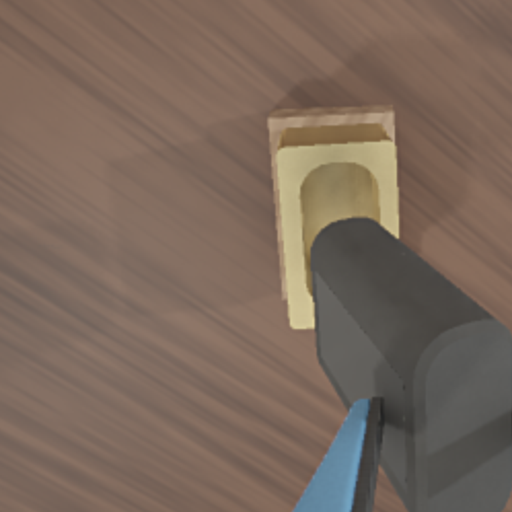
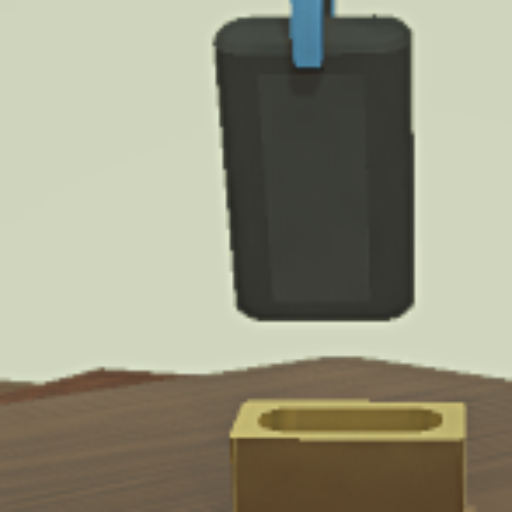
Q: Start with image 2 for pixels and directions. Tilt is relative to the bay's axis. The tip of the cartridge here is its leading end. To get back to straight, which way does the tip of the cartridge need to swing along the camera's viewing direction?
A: Toward the camera
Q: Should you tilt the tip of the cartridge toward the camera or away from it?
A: toward
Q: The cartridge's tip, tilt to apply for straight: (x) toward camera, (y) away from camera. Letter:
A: x
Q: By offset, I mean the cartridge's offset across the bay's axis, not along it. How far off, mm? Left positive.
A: 5 mm
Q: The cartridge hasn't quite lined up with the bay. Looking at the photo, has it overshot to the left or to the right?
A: It has overshot to the left.
